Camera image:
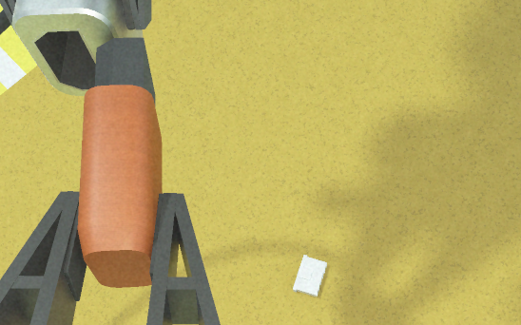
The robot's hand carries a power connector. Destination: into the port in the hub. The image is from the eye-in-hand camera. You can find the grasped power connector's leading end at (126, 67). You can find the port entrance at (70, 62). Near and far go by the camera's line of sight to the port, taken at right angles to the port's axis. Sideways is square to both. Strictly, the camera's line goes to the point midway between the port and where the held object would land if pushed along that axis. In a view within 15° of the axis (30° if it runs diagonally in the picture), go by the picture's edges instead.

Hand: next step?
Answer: Tilt the power connector's tail end 5° to the left and 2° away from the viewer, pivoting on its tip. Twist it 7° anticlockwise, as seen from its tail end. Shift the power connector 14 mm to the left and 5 mm away from the viewer. Then guide it straight in.
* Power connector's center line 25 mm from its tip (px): (125, 149)
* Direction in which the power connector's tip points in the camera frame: [-0.08, -0.92, 0.38]
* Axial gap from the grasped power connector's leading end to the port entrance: 2 mm
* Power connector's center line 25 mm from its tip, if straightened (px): (116, 150)
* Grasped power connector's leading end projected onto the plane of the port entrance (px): (127, 62)
